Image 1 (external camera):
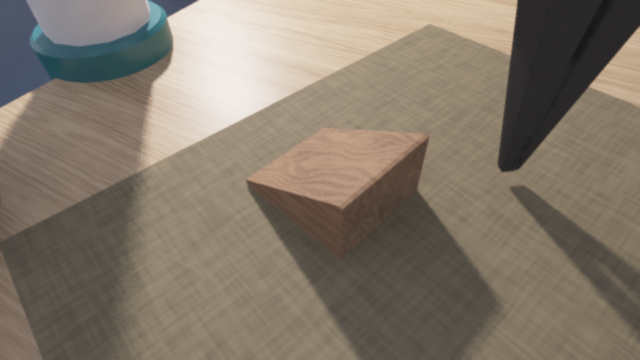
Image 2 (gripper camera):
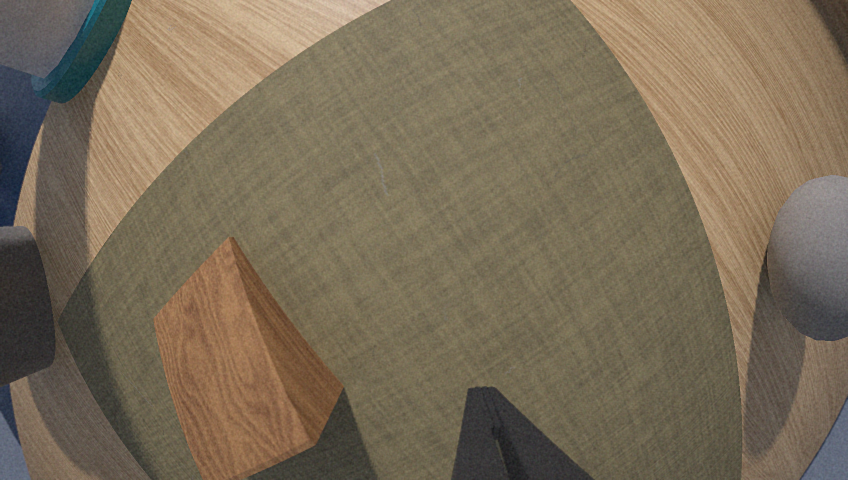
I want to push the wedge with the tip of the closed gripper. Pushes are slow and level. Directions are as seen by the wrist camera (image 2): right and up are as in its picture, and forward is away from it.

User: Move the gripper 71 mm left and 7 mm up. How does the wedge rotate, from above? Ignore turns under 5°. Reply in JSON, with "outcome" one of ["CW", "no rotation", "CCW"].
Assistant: {"outcome": "no rotation"}
